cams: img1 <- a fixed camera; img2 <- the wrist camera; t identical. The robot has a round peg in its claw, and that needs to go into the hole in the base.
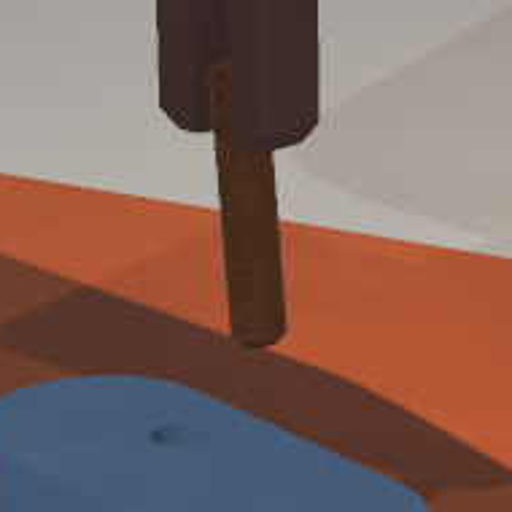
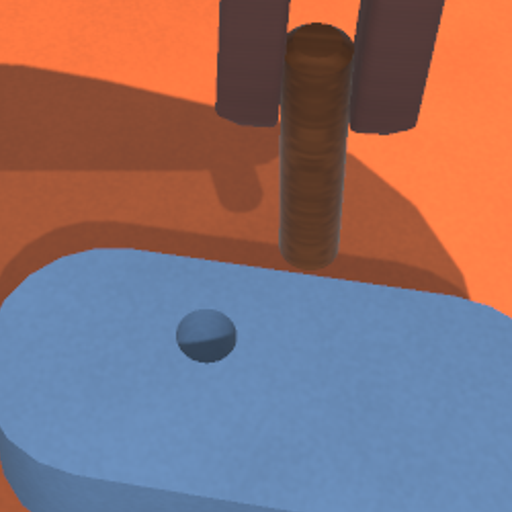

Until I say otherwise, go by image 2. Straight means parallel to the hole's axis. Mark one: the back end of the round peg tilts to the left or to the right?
left

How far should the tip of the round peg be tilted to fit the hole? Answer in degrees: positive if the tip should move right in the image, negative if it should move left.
-3°

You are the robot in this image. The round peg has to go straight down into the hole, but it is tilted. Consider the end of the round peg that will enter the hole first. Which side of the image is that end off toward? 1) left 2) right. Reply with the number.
2

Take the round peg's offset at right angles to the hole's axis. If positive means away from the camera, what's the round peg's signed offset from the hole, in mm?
+3.2 mm

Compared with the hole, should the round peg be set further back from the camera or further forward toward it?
Further forward

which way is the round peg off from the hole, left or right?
right

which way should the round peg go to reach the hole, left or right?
left

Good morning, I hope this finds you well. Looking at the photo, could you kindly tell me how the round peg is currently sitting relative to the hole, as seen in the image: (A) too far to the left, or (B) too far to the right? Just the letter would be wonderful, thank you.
B

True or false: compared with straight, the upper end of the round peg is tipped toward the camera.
True

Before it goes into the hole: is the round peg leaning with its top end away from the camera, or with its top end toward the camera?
toward
